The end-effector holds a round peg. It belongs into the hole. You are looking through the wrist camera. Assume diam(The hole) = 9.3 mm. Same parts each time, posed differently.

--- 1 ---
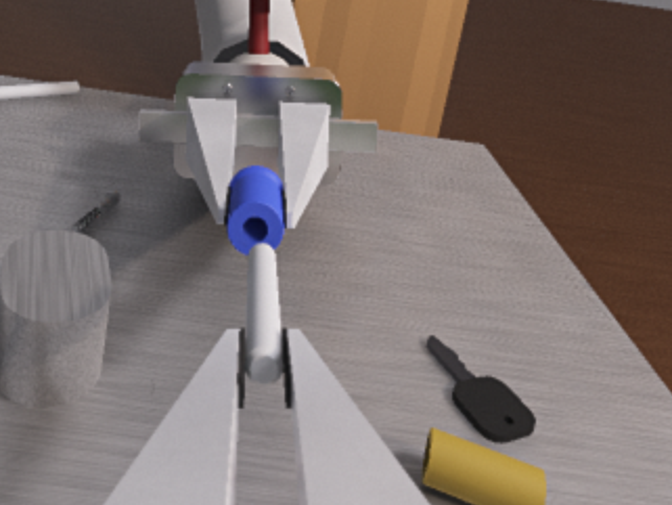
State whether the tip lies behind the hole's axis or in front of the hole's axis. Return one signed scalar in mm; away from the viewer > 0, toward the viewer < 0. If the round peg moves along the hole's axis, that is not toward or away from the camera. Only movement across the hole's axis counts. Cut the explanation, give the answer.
-0.4
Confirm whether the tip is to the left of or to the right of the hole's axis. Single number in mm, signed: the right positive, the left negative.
2.2

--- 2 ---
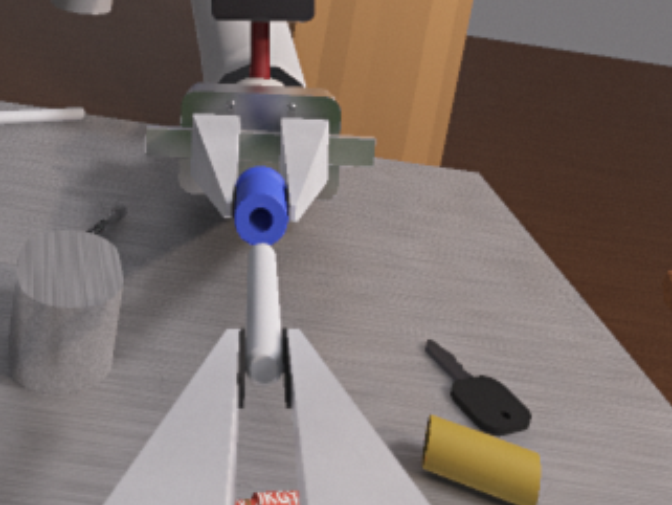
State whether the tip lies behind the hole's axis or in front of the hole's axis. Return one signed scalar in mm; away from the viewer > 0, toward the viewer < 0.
0.0
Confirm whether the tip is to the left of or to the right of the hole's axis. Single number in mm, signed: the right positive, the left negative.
0.0

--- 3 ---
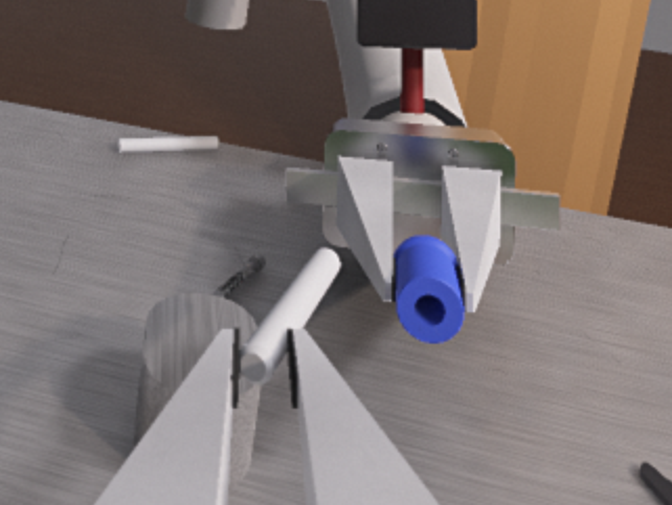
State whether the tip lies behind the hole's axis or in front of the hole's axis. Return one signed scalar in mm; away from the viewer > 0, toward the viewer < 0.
-10.2
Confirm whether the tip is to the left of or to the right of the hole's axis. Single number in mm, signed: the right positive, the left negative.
-32.2

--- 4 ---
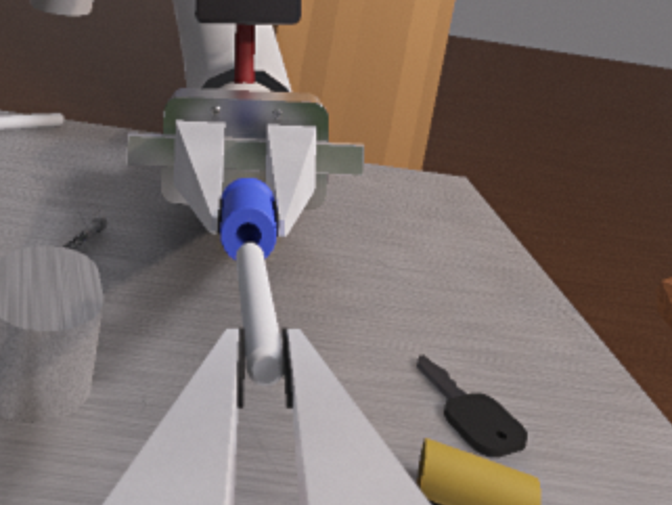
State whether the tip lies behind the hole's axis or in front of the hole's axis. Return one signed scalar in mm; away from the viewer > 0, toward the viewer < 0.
-1.7
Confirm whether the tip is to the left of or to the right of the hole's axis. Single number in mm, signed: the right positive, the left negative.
0.0

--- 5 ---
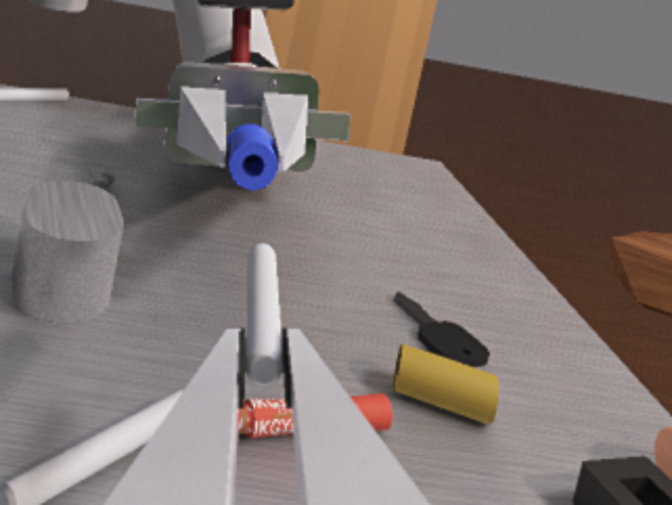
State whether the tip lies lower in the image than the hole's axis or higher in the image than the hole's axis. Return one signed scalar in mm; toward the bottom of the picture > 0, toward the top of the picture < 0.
16.0
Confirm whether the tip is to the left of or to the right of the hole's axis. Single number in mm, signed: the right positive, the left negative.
-0.5

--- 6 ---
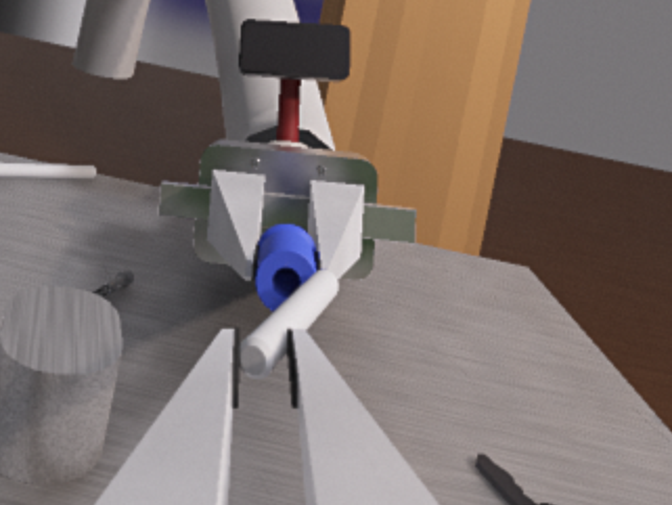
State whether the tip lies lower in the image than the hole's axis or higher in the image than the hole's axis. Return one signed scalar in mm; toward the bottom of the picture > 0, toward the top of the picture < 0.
-0.3
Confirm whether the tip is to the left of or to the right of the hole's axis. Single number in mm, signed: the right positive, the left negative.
12.4
